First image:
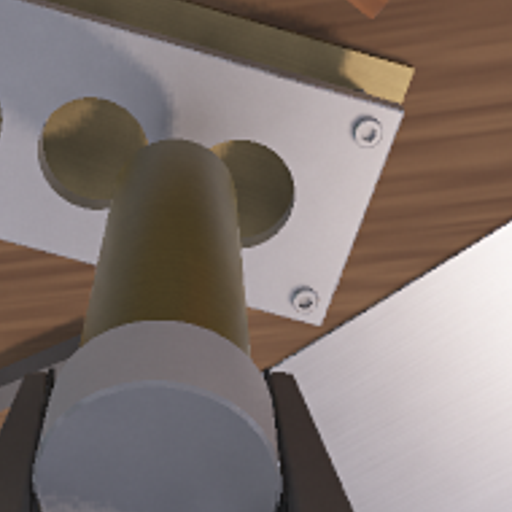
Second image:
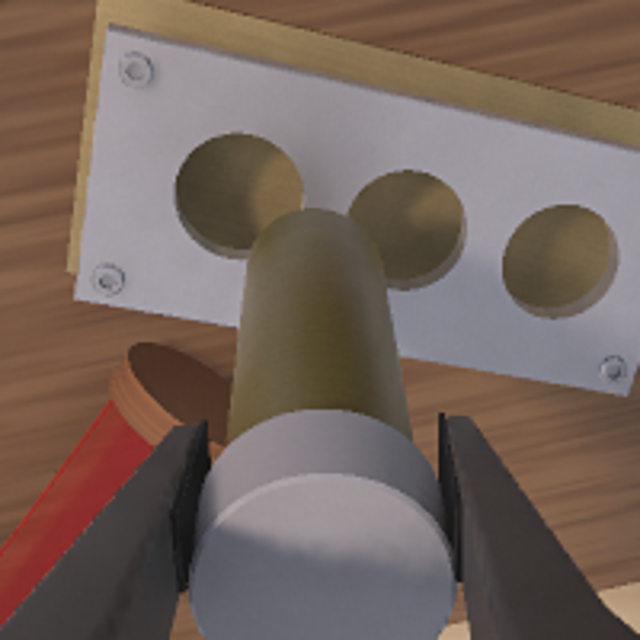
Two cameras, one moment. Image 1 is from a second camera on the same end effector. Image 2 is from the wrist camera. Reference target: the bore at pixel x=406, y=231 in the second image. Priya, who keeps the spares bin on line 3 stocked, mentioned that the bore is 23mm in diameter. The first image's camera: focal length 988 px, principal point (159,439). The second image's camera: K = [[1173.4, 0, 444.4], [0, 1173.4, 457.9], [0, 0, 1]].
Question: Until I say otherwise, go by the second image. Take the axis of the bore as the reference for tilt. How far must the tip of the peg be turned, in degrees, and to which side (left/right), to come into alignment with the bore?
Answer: 3 degrees, left
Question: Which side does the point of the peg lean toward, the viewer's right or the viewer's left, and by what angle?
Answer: The viewer's right, 3°
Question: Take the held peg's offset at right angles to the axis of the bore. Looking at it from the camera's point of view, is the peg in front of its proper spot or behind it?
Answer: front
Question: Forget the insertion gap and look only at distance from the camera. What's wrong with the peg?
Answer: Too close to the camera.
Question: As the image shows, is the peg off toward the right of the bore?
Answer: No
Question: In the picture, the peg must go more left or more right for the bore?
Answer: More right
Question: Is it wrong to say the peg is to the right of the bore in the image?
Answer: Yes
